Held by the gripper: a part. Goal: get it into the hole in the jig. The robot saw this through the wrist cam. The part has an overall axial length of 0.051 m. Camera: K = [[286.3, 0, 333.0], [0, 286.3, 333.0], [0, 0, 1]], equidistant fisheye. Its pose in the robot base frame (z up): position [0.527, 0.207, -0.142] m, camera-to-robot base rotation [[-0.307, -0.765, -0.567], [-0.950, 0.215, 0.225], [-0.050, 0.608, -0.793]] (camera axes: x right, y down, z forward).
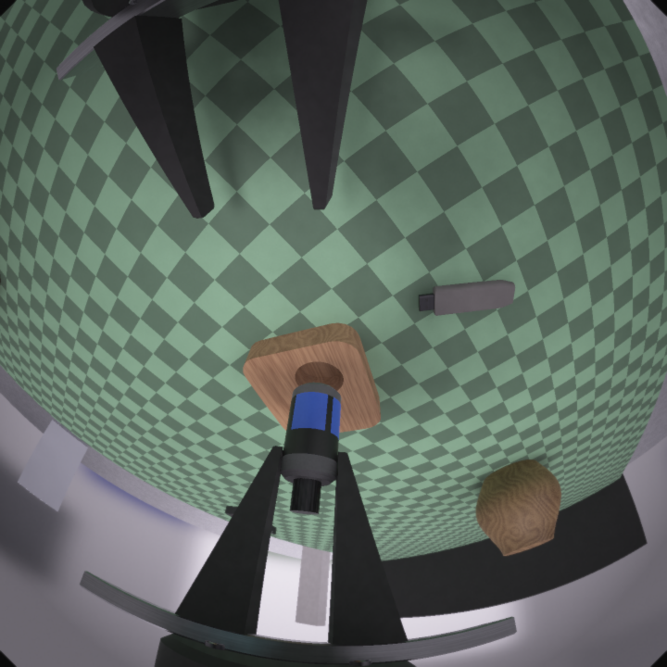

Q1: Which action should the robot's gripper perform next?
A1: Swing the part's tail end 10° closer to the camera, pivoting on its leading end. Shift the part 8 mm farther from the camera. Then push it straight in.

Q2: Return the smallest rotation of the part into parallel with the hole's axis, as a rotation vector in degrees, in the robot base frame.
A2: [4, 9, 0]

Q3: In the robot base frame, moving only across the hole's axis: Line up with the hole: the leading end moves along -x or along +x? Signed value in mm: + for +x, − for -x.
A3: -7

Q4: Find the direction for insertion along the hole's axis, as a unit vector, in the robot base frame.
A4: [0.00, 0.00, -1.00]

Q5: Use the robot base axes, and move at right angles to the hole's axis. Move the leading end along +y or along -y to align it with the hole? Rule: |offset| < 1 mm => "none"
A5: +y

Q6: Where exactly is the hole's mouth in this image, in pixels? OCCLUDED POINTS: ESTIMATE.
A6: x=319, y=379

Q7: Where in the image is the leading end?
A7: x=317, y=392

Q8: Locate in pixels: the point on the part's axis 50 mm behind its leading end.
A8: x=304, y=510

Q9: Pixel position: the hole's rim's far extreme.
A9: x=317, y=394

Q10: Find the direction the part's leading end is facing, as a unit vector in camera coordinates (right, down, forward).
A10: [0.07, -0.74, 0.67]

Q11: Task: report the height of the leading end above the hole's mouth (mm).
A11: 16 mm

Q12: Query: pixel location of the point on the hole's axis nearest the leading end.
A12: x=316, y=404

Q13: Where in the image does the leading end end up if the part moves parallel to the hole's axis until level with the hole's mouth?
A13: x=320, y=367

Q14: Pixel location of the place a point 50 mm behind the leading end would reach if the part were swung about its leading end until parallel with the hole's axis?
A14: x=304, y=505
